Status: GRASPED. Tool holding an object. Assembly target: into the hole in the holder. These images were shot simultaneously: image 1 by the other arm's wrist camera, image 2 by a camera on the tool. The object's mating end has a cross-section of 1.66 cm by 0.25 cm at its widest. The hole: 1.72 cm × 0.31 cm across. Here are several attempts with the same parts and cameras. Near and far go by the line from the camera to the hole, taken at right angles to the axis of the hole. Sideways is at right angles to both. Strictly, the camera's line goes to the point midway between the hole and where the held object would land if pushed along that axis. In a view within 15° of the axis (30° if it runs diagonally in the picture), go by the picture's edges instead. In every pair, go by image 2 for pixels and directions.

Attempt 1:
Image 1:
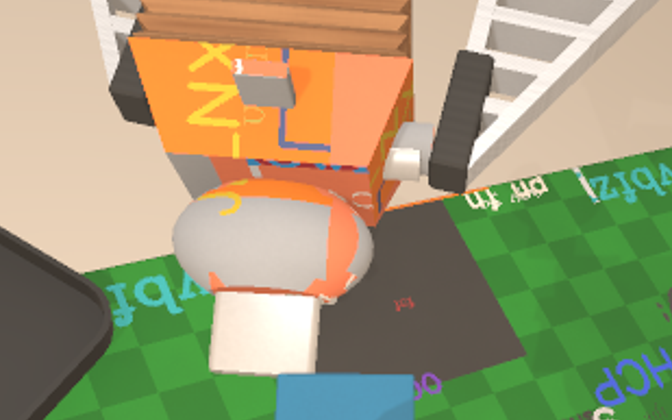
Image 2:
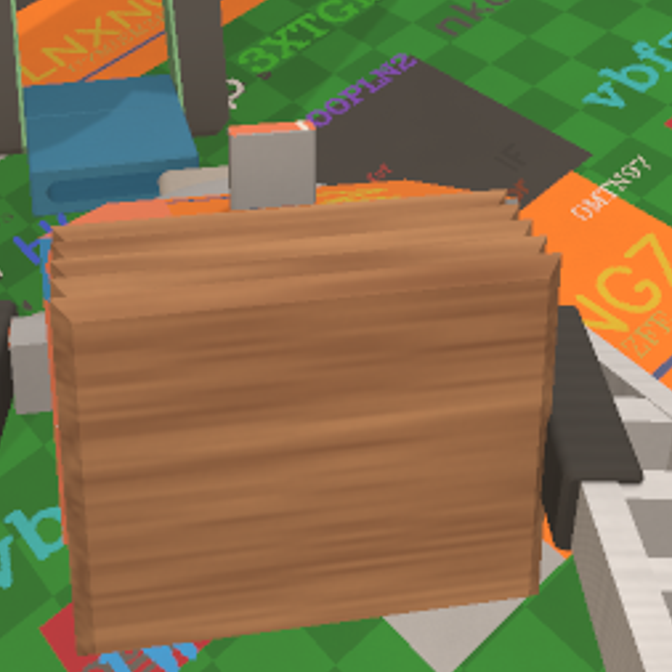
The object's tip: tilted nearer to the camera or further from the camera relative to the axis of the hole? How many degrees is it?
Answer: 8° further
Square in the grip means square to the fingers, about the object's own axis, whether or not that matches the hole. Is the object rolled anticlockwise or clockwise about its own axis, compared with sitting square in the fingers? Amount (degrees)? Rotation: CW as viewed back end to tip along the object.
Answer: 1° anticlockwise
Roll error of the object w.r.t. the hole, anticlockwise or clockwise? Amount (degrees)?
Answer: 0°
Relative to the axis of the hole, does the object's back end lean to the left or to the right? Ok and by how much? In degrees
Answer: 2° left
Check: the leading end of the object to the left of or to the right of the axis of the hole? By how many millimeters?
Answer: 13 mm right
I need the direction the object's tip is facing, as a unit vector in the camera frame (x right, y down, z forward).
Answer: [-0.16, -0.29, 0.94]

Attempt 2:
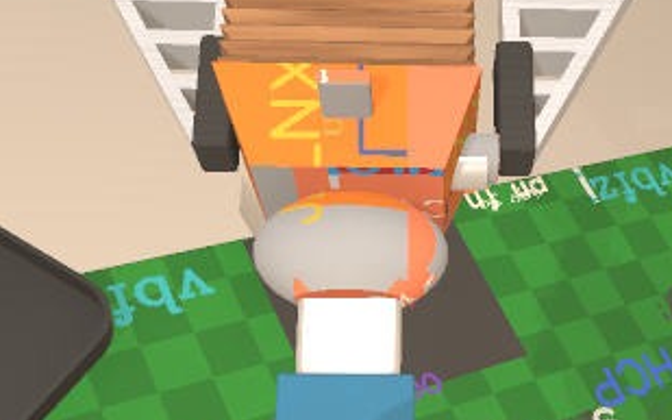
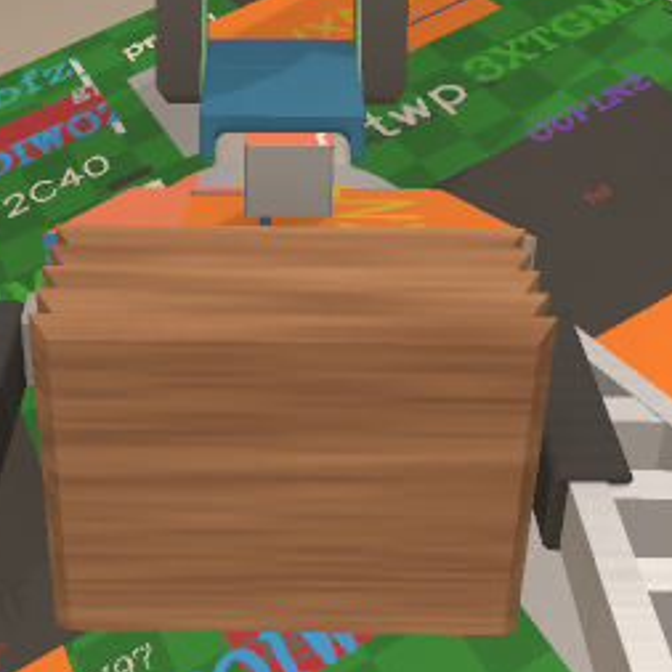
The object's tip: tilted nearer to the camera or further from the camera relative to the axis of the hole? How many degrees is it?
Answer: 0°
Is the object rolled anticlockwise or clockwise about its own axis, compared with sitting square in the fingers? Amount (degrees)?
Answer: 0°
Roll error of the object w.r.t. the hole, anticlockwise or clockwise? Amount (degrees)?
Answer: 0°
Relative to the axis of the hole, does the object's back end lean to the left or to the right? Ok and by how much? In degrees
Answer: 0°
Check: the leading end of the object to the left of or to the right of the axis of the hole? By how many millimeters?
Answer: 0 mm
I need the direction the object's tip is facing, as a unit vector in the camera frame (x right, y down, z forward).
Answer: [0.01, -0.41, 0.91]

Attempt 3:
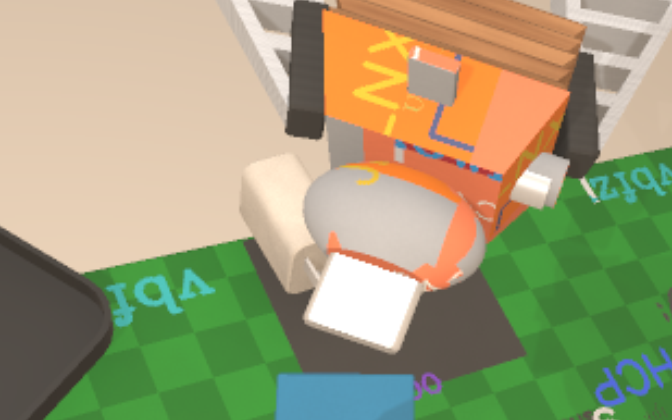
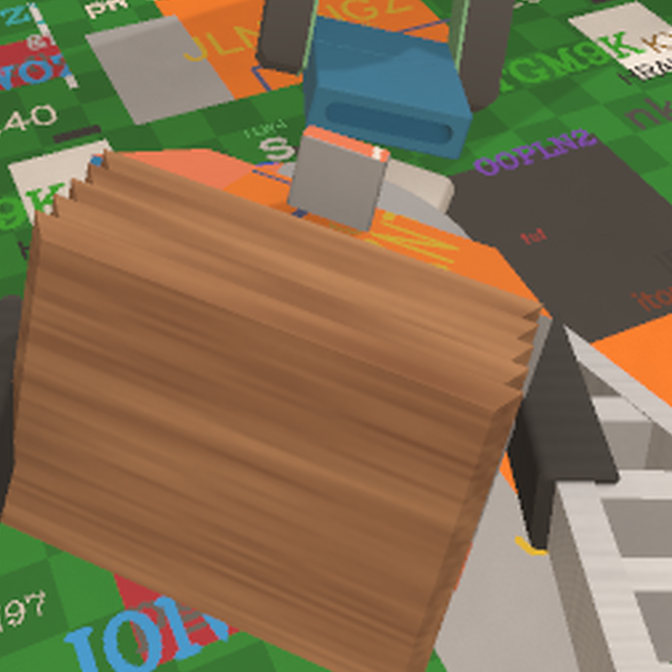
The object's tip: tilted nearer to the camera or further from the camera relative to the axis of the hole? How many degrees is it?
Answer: 8° further
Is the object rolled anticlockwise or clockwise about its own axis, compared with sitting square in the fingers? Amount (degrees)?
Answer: 11° clockwise
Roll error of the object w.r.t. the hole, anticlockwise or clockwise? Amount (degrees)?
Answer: 2° anticlockwise
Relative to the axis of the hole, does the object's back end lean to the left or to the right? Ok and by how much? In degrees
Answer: 17° left
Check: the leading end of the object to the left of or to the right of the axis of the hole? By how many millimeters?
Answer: 1 mm left
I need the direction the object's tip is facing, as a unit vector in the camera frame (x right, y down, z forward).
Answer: [0.33, -0.32, 0.89]

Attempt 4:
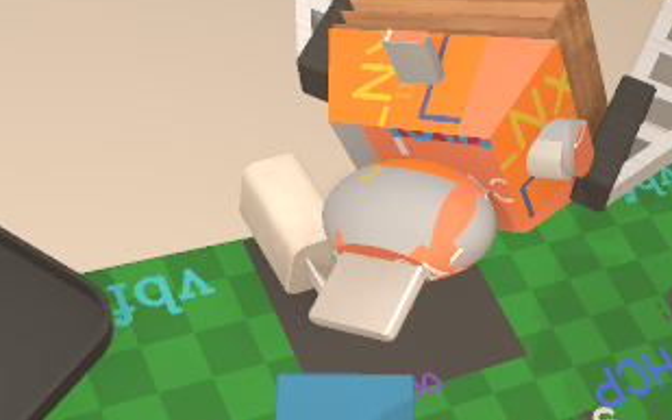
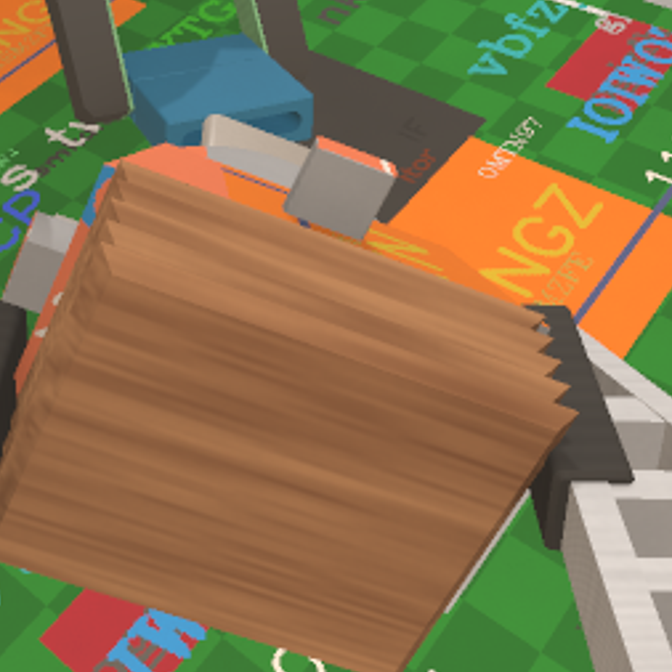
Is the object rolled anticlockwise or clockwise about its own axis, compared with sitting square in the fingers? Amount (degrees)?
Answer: 23° clockwise
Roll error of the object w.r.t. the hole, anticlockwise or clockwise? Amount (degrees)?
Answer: 23° clockwise
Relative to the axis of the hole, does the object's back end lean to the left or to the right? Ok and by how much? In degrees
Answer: 20° left
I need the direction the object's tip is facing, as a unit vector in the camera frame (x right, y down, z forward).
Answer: [0.01, -0.41, 0.91]

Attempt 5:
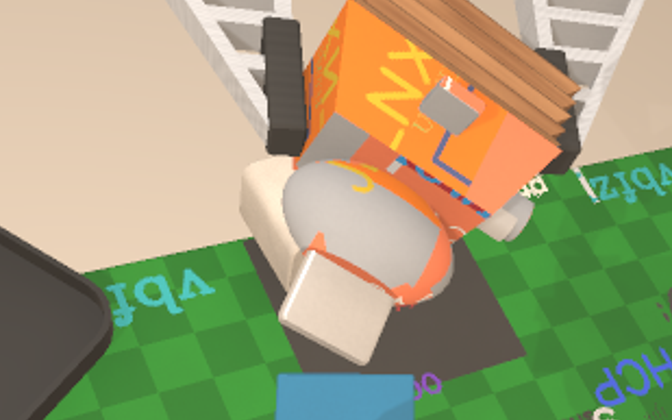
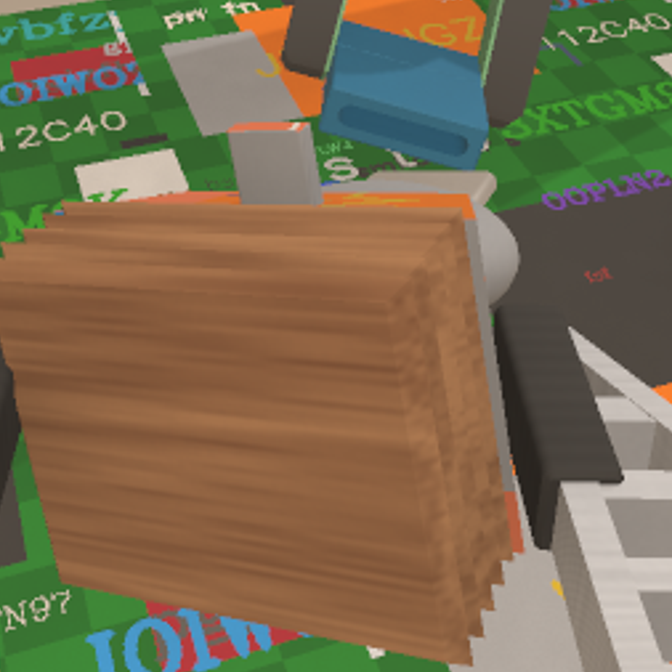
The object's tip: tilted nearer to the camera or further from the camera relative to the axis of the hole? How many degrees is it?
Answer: 6° further
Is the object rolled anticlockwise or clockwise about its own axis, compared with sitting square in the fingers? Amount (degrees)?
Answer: 12° anticlockwise
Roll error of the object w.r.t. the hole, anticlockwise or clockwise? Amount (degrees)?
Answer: 27° anticlockwise
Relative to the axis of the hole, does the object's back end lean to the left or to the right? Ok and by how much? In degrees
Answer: 20° left
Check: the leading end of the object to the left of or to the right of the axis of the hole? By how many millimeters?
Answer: 4 mm right
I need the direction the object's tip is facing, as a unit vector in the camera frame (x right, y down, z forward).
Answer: [0.44, -0.29, 0.85]
